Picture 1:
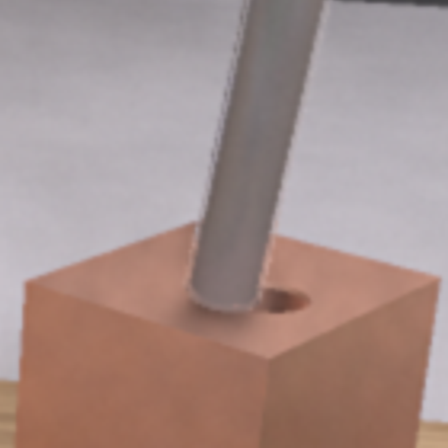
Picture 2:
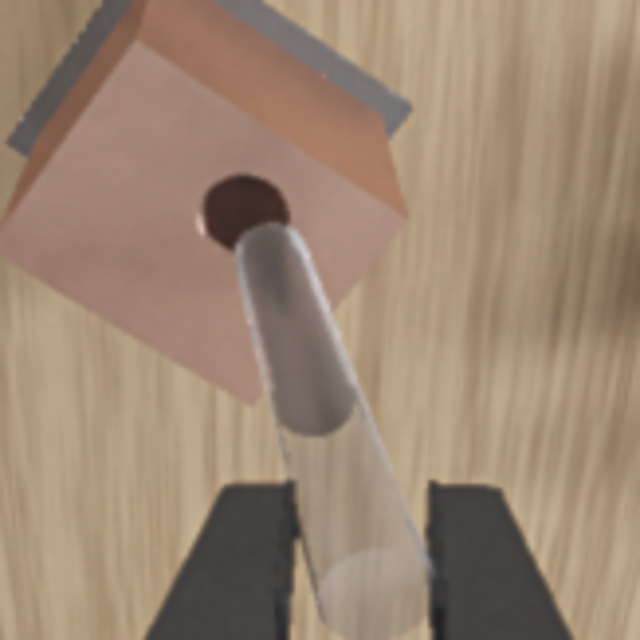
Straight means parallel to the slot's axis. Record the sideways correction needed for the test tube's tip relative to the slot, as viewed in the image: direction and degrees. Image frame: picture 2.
Right, 6°
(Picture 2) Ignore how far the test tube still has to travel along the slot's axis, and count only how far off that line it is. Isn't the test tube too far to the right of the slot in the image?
Yes
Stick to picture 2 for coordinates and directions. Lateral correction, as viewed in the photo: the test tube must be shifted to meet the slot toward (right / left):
Left
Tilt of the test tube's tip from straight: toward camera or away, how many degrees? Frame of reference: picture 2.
Away, 5°
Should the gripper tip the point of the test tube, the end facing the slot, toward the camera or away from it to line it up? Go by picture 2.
Toward the camera
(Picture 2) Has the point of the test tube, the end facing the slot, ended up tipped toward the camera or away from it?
Away from it
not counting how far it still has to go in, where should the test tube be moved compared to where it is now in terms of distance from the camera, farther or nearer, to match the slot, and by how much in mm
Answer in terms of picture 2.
nearer, 6.7 mm
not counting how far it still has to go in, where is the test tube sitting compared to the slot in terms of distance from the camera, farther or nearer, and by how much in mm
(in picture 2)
farther, 6.7 mm
